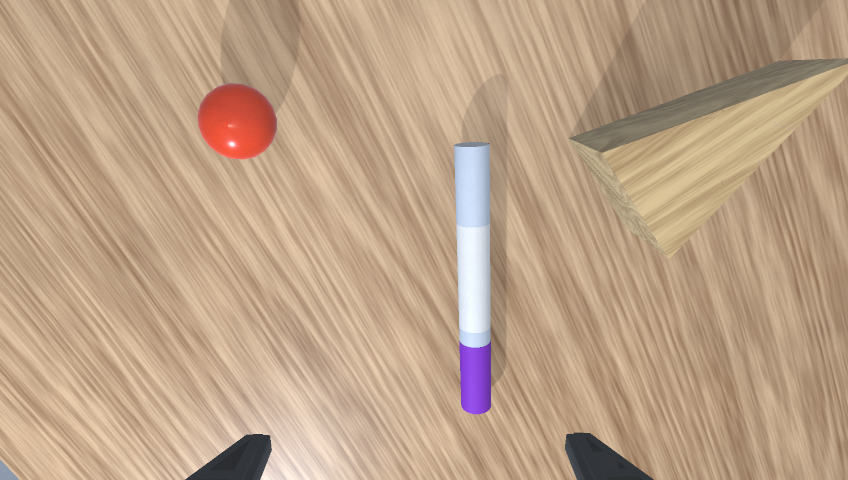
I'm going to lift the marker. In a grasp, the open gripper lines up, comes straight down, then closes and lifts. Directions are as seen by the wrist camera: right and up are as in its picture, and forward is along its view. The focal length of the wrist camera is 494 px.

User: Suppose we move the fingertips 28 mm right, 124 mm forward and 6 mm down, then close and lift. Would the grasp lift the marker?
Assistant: No.

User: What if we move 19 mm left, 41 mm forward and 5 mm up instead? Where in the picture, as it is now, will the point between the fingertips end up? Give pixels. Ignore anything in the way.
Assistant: (363, 375)
